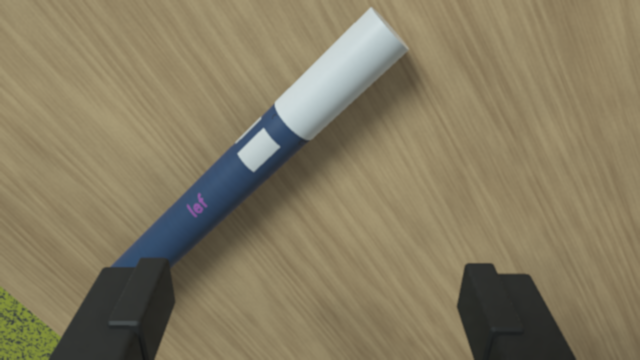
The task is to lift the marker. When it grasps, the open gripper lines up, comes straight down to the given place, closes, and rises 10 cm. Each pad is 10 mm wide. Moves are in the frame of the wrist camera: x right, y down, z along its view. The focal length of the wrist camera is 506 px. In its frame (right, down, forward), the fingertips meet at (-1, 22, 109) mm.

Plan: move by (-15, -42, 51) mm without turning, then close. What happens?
It's held firmly, and lifts cleanly.

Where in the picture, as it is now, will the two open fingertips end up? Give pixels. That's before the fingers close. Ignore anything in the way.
(171, 117) and (366, 120)

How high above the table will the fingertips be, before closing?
6 mm
